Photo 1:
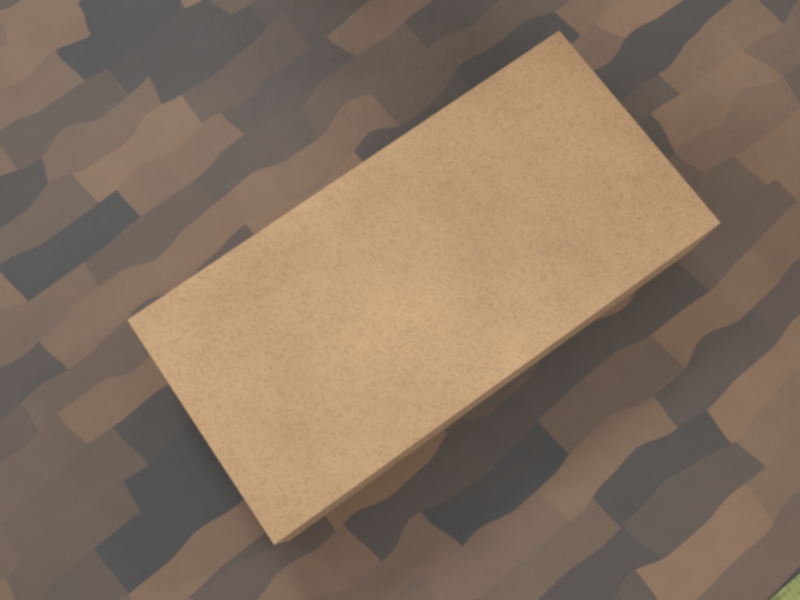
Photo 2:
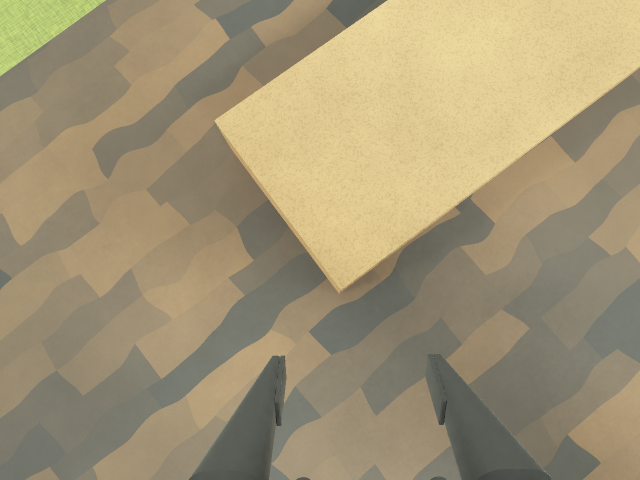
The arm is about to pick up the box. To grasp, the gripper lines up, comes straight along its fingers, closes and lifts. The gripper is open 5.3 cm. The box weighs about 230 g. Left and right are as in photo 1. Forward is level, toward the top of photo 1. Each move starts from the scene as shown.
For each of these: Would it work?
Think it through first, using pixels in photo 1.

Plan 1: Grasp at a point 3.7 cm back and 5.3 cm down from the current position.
Open fingertips: (484, 64) and (604, 64)
Their height above the table: 2.4 cm
Way in: clear.
The fingers overlap it by 1.7 cm from their tips.
They only catch its edge, so the first finger pushes it aside.
Answer: No.

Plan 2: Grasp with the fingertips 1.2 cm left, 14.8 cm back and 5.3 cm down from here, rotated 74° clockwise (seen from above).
Open fingertips: (507, 249) and (546, 369)
Their height above the table: 2.4 cm
Way in: a finger hits the box at (551, 226).
Answer: No.
